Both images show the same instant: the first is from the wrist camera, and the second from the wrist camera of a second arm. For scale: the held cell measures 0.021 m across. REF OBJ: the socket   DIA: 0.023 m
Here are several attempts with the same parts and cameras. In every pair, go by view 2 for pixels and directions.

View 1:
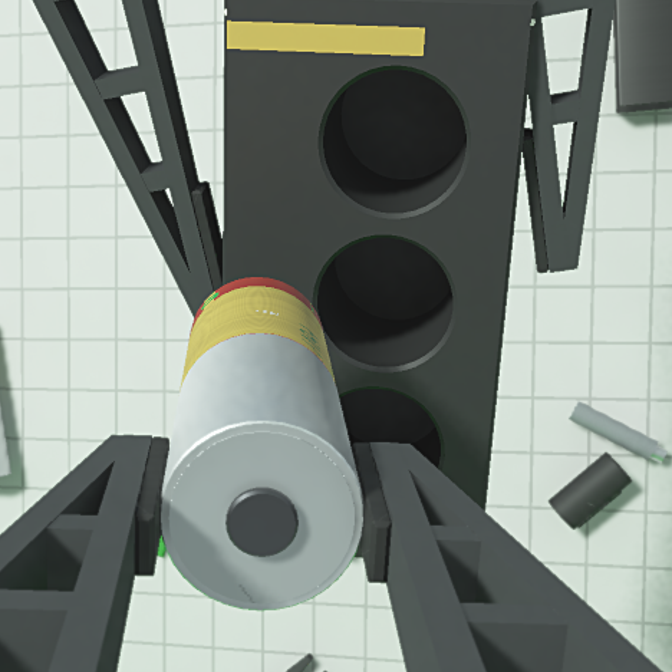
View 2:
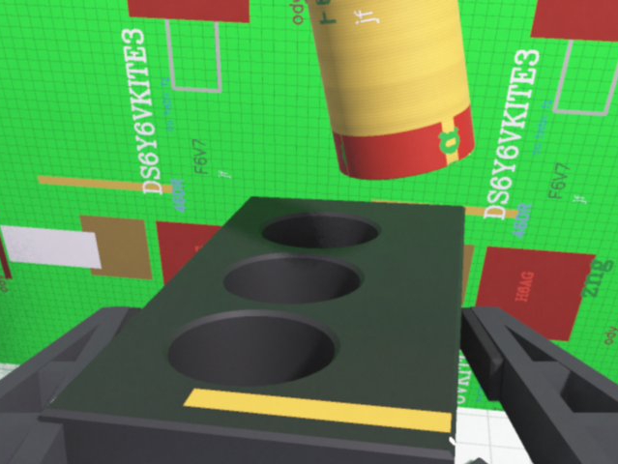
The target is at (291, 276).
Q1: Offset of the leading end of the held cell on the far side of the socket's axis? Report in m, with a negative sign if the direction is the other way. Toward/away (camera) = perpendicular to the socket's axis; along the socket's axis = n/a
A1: -0.0017

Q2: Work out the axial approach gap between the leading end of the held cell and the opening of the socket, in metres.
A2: 0.0205 m

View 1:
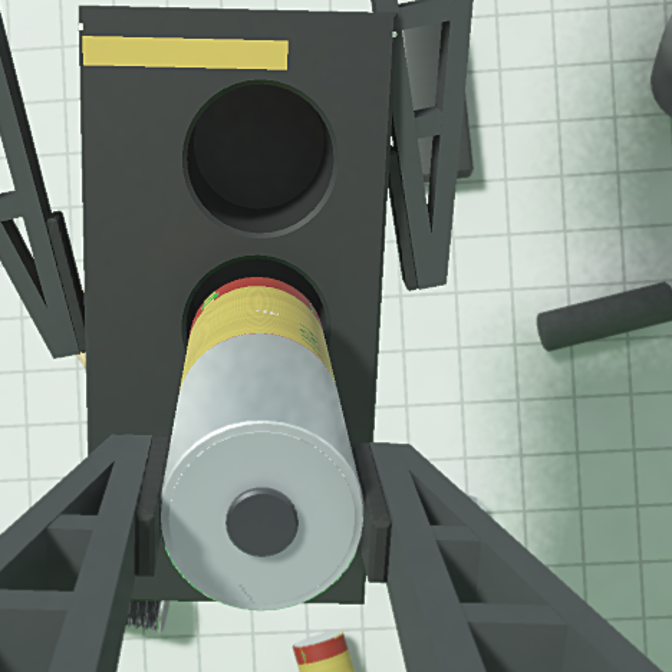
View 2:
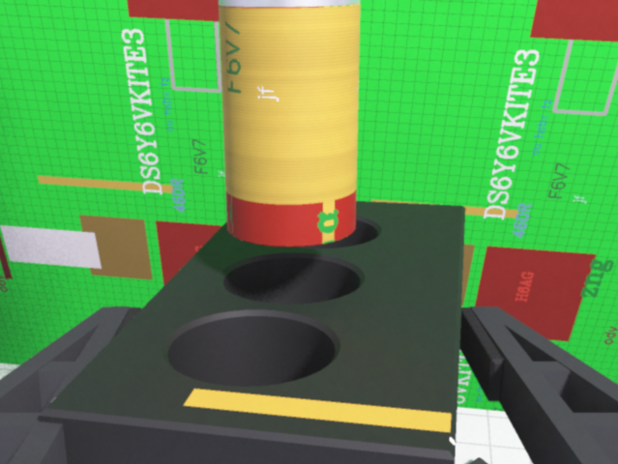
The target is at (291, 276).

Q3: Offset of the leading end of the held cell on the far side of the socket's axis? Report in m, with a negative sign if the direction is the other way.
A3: 0.0000

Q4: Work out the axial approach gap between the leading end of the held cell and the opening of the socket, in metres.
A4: 0.0084 m

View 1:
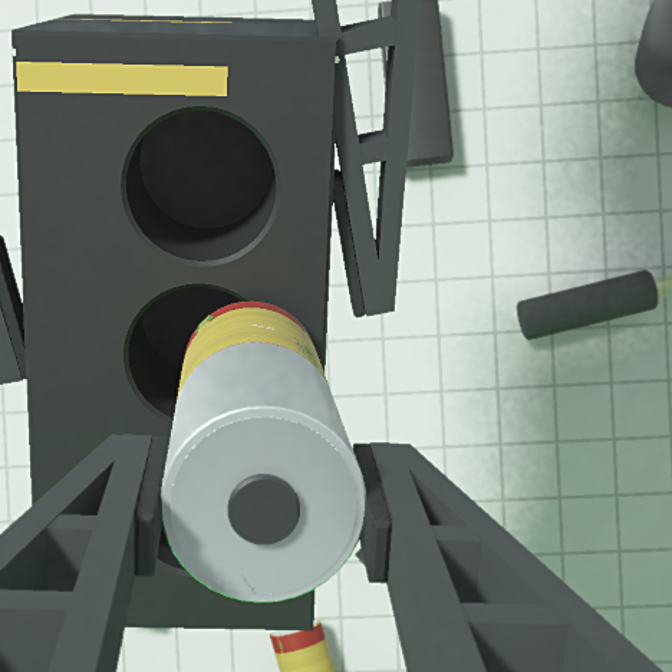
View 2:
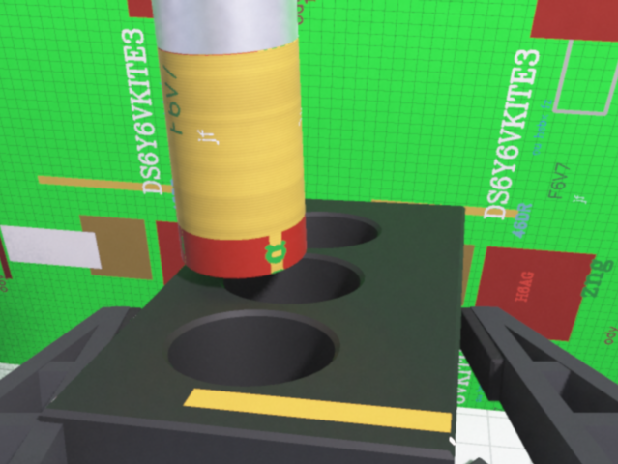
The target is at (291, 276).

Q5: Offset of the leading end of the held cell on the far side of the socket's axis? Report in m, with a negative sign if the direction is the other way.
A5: +0.0021

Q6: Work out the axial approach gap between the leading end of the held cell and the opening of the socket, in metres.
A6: 0.0037 m

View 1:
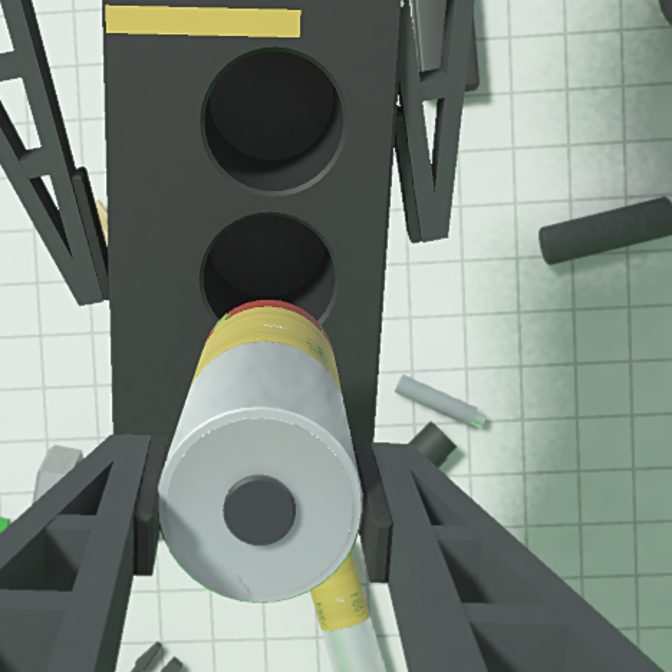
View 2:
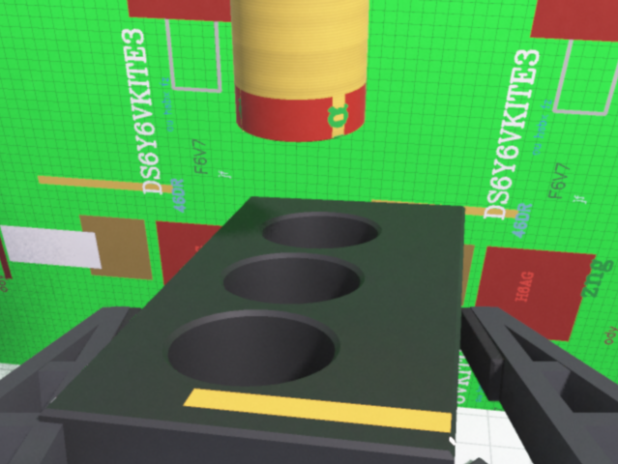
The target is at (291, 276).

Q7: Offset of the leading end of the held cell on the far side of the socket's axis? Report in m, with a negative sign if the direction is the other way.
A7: +0.0059

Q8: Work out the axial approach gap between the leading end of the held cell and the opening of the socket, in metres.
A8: 0.0249 m
